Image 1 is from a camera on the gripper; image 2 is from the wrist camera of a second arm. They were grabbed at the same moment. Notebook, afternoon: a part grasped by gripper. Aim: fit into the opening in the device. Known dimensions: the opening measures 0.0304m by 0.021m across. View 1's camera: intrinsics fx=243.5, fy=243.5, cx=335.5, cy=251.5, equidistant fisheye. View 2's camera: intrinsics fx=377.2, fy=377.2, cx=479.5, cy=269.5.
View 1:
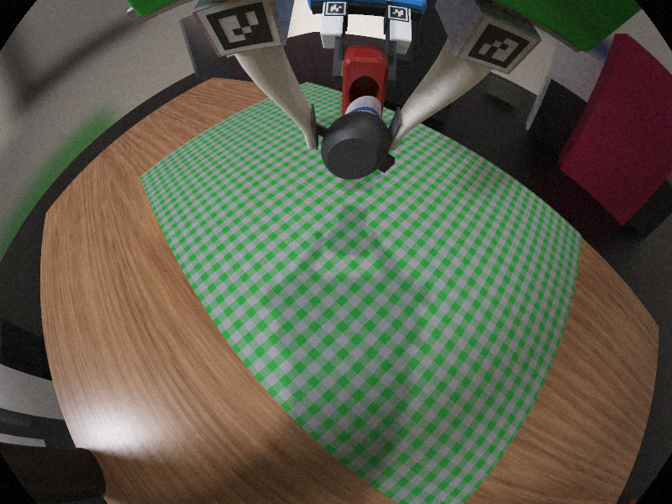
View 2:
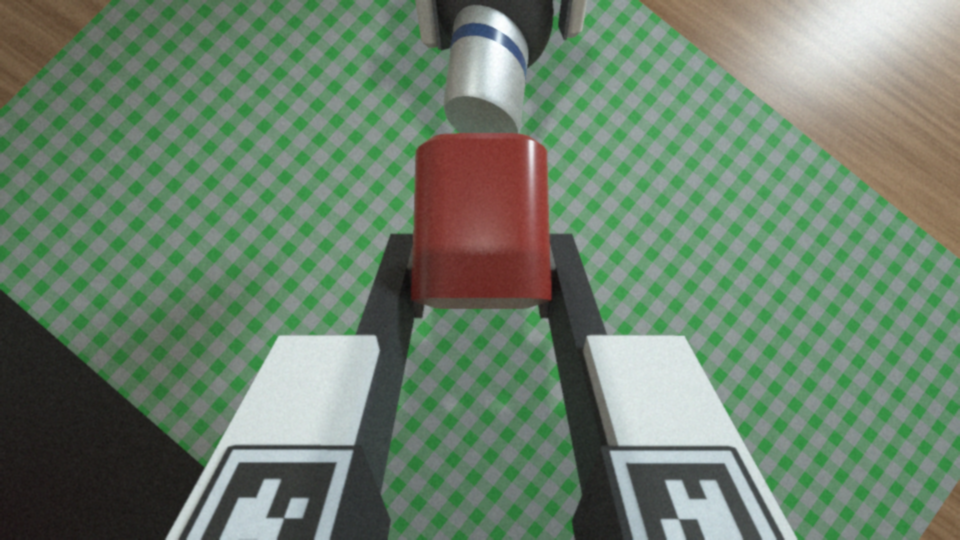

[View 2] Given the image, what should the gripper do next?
Tilt the part's back end 6° left, pivoting on its tip. Twist it 27° counterclockwise, as seen from its back end. Shift the part 0.8 mm left and 3.8 mm closer to the camera. Then guide it straight in.

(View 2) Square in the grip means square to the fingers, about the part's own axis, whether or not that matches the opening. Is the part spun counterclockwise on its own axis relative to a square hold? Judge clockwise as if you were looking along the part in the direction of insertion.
No
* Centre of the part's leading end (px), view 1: (362, 113)
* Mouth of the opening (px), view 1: (364, 95)
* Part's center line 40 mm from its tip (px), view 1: (353, 150)
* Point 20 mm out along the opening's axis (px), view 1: (364, 109)
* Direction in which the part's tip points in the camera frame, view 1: [0.19, -0.87, 0.45]
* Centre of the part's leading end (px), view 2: (482, 124)
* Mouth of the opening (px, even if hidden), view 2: (479, 179)
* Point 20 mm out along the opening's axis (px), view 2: (479, 111)
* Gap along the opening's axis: 18.4 mm
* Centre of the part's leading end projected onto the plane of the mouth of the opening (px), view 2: (482, 184)
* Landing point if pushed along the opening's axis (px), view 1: (362, 100)
